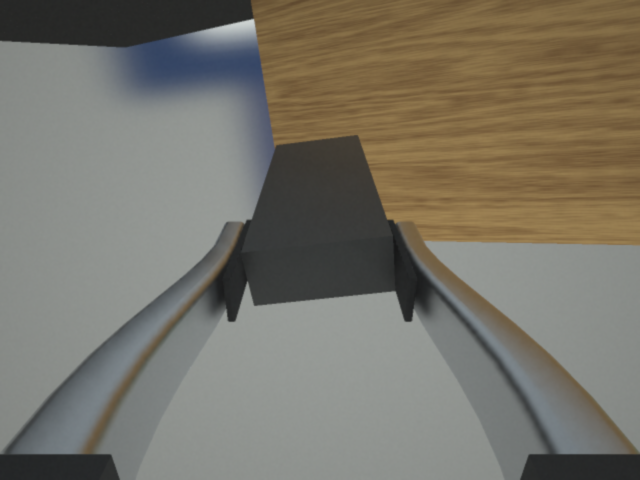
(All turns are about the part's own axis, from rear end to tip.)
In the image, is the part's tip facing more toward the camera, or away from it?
away
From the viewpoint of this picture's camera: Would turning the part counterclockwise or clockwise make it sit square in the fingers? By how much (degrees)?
clockwise, 7°
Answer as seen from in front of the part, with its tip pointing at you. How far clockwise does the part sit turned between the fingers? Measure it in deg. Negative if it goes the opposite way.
7
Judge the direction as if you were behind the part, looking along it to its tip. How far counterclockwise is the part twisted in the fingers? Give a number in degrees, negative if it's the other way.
7
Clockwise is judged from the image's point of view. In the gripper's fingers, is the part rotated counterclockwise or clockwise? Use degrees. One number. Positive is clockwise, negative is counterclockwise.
-7
